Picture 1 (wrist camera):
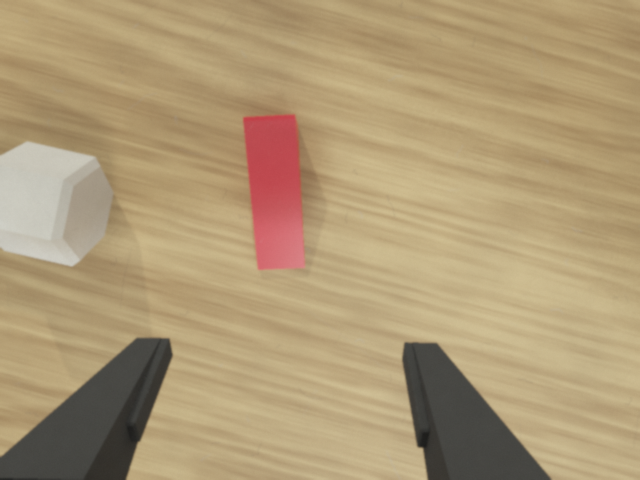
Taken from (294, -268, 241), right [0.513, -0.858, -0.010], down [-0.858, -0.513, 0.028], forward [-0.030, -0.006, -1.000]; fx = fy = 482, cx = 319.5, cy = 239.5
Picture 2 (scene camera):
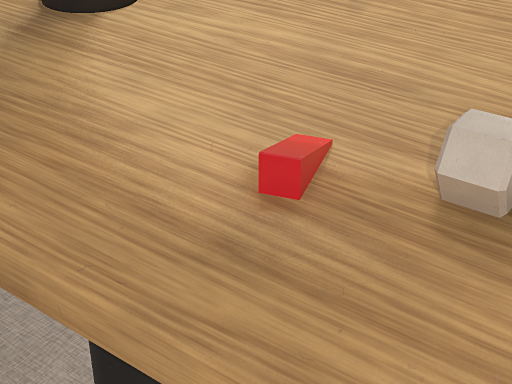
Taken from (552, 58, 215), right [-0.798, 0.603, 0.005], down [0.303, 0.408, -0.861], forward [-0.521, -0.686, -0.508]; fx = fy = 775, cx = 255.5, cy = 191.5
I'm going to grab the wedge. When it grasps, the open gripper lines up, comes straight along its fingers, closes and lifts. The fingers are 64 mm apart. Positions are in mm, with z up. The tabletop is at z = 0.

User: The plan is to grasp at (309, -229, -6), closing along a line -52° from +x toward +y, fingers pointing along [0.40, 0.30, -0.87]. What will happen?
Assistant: A finger hits the table on the way in.
